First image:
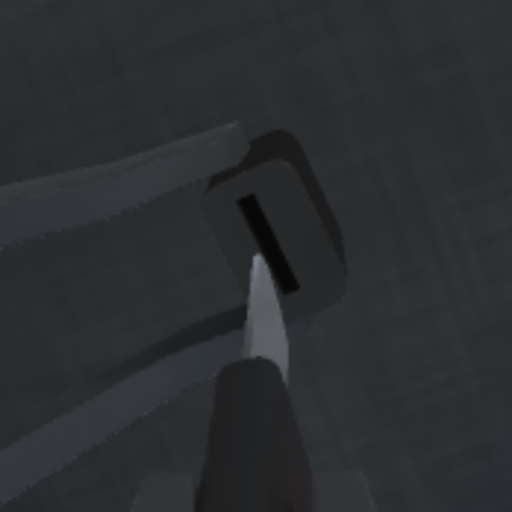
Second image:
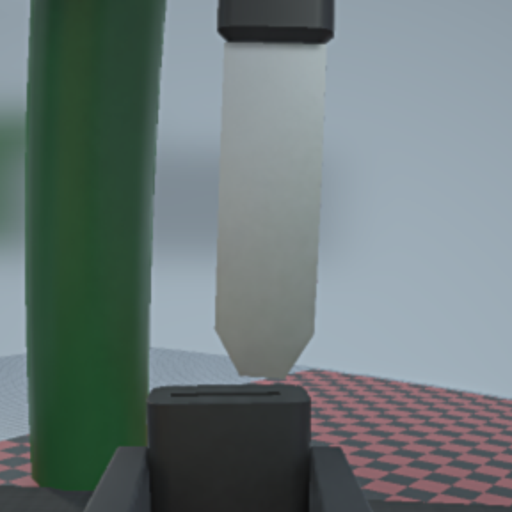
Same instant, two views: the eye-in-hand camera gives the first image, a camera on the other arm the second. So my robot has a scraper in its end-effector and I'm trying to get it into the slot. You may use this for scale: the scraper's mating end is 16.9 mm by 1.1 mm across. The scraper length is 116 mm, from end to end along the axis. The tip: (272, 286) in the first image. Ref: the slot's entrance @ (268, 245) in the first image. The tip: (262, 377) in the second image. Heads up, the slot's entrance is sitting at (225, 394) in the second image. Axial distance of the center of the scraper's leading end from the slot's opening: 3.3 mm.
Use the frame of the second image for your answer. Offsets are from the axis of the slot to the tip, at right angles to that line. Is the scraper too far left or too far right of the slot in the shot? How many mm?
Right, 6.4 mm

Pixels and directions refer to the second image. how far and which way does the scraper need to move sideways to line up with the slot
6.4 mm left

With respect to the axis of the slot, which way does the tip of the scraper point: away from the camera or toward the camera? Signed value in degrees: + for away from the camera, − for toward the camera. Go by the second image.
+1
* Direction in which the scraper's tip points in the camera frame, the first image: [0.02, -0.48, 0.88]
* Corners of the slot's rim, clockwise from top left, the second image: (171, 393), (279, 391), (280, 395), (170, 396)
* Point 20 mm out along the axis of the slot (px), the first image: (265, 274)
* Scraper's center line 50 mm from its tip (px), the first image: (265, 397)
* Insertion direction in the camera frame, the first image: [0.02, -0.45, 0.89]
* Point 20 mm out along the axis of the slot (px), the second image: (224, 280)
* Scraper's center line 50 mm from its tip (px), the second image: (273, 86)
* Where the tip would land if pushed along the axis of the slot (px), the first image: (272, 281)

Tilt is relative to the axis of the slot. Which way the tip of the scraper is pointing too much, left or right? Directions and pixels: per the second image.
It points too much to the left.

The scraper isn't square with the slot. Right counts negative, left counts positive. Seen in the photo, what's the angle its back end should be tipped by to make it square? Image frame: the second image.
2°
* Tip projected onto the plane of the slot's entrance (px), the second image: (262, 396)

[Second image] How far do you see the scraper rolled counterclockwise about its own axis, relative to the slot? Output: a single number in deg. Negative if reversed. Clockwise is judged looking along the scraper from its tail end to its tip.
-9

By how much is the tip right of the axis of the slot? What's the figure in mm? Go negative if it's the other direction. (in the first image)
+0.7
